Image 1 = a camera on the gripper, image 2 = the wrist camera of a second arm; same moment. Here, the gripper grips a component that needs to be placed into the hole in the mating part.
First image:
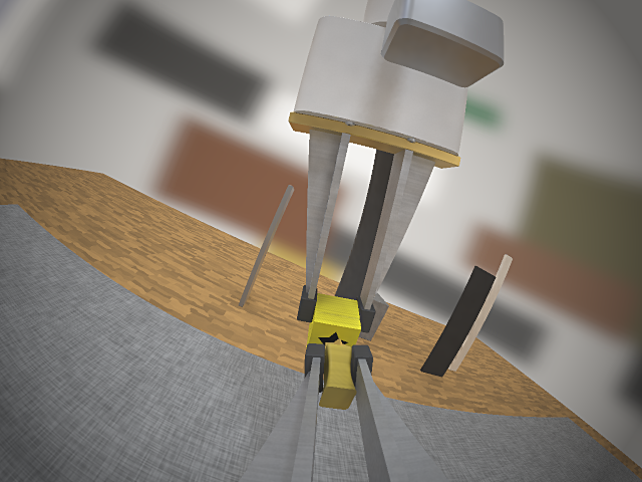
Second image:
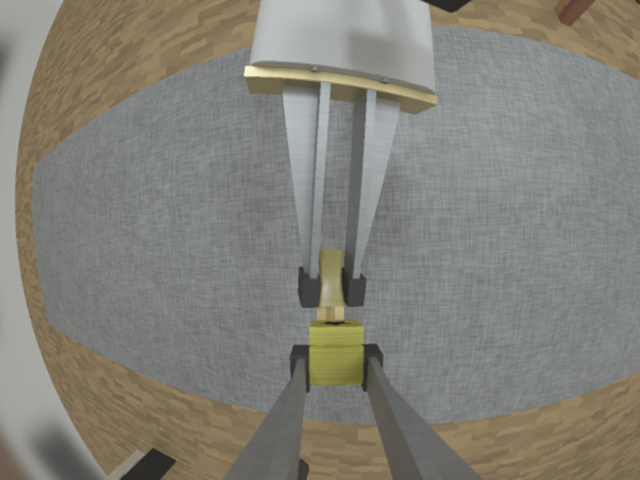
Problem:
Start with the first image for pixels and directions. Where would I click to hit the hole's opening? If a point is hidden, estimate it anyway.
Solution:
(332, 343)

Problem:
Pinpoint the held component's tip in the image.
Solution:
(336, 346)

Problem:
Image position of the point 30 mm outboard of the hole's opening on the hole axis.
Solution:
(331, 383)

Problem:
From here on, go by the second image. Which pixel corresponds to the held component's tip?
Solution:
(330, 319)

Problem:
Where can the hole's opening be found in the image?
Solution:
(335, 323)

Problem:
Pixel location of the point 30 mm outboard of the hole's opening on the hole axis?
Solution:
(335, 267)

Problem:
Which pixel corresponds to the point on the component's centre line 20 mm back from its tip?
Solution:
(330, 282)

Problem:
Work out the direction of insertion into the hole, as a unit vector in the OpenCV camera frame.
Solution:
[0.00, 0.99, -0.16]

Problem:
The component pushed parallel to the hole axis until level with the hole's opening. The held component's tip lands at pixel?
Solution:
(330, 323)

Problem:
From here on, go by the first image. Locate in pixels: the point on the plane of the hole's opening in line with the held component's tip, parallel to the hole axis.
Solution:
(336, 344)

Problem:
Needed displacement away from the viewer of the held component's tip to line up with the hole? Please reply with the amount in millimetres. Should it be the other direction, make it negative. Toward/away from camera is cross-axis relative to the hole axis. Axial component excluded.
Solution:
-0.8

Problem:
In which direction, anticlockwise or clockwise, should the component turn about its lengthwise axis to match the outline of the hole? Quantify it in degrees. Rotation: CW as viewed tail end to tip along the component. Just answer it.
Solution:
0°

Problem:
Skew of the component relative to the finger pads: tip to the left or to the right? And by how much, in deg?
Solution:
0°

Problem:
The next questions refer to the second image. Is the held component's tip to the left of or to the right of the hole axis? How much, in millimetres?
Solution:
left, 2.7 mm
